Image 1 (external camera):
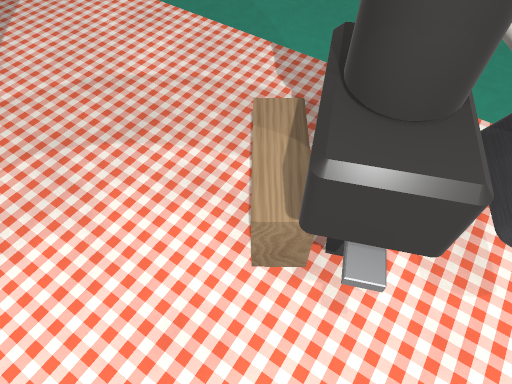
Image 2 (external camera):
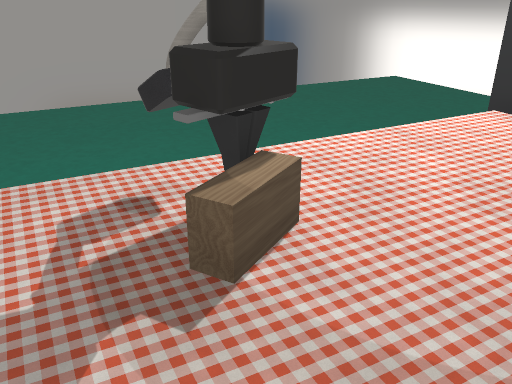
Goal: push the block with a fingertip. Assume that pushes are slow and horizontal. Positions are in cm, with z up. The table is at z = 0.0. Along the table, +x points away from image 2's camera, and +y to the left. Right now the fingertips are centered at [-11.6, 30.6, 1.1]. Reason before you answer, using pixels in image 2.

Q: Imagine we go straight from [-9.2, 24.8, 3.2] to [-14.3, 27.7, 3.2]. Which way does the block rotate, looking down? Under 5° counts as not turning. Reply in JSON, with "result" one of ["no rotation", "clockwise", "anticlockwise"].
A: Center of mass: [249, 209]
Path: [303, 166] to [273, 188]
Looking along the push, its line passes 0.2 cm left of the center of mass.
That leaves almost no lever to turn it.
Answer: {"result": "no rotation"}
